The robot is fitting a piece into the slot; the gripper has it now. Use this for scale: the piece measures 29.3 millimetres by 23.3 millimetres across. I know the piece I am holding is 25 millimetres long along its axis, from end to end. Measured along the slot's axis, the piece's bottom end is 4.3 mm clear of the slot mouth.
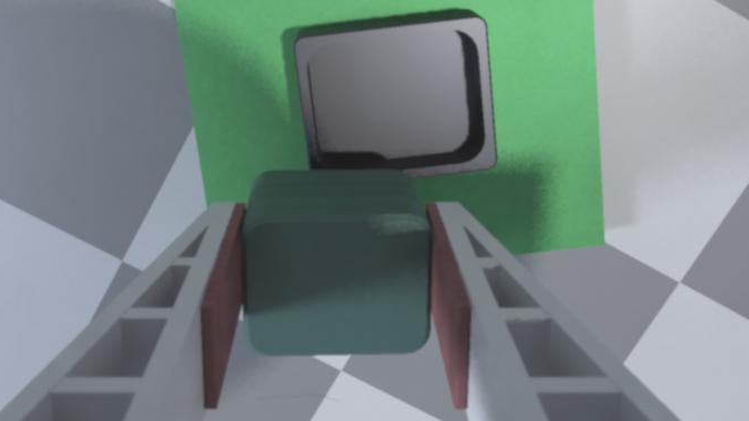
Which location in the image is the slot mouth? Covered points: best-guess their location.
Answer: (397,104)
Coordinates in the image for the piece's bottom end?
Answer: (332,230)
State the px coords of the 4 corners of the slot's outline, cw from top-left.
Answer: (304,46), (476,26), (487,160), (320,179)
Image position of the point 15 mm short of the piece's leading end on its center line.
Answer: (335,262)
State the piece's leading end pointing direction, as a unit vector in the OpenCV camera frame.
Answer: [-0.04, -0.23, 0.97]
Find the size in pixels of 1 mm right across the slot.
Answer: 5.6
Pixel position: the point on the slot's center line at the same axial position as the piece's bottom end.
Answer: (398,109)
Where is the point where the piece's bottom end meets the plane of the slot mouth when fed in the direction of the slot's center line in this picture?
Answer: (332,221)
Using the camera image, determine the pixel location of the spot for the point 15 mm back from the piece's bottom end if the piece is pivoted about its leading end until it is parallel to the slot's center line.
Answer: (332,262)
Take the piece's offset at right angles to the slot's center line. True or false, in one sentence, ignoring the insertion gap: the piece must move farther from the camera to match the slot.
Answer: False, it must not move farther from the camera.
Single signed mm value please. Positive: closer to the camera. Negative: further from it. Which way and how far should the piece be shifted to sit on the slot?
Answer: 21
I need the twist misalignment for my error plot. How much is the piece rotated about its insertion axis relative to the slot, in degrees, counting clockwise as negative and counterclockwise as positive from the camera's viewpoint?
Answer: -7°
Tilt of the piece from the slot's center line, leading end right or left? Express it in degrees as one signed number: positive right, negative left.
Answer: -2
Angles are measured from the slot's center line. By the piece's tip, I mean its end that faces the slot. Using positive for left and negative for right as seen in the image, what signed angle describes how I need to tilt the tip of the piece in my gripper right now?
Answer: -2°
